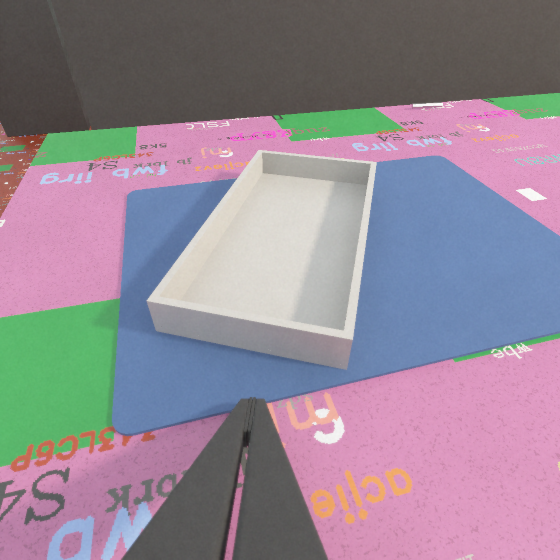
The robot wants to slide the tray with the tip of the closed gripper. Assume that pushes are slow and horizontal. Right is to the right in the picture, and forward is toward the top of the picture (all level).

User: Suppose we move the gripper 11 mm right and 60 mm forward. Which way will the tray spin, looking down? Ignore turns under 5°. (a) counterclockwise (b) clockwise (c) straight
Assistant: c
